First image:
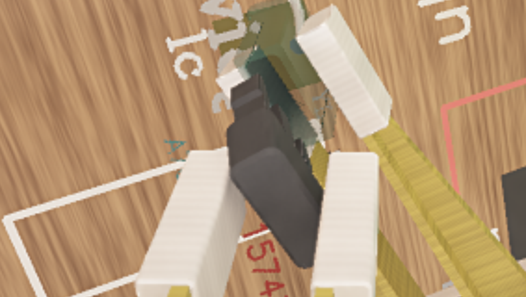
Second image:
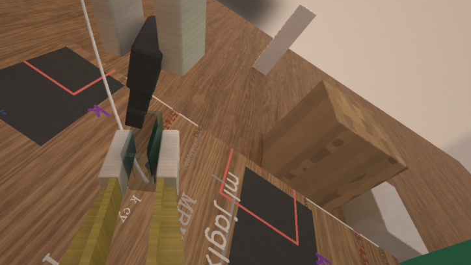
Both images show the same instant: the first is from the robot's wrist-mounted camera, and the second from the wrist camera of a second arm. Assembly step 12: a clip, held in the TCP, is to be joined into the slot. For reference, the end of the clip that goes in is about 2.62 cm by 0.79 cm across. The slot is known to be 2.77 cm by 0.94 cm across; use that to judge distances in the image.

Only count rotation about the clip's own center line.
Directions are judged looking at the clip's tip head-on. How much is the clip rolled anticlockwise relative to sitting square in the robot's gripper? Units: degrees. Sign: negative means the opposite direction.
-25.3
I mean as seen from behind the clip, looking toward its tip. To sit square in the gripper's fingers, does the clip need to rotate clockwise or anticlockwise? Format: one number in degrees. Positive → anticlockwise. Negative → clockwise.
-25.3
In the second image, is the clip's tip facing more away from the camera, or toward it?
away
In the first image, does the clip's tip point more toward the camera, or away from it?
away
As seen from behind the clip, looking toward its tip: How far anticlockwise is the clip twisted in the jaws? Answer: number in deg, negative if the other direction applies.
25.3
